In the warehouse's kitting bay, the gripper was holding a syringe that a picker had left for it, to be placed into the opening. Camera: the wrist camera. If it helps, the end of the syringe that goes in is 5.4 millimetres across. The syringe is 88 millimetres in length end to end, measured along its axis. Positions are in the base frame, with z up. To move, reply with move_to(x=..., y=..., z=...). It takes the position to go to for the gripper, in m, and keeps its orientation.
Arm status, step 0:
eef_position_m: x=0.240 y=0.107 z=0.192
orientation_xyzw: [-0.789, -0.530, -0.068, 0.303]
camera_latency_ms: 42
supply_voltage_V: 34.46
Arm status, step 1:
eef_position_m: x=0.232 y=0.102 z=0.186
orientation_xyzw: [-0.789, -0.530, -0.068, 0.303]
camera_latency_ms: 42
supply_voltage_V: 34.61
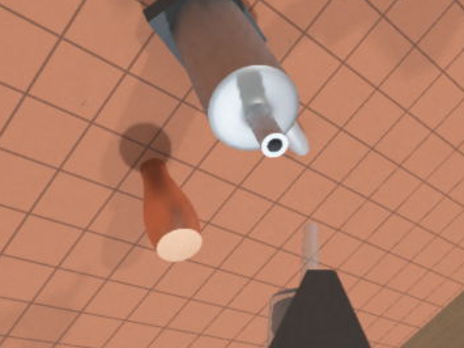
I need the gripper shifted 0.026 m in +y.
move_to(x=0.232, y=0.128, z=0.186)
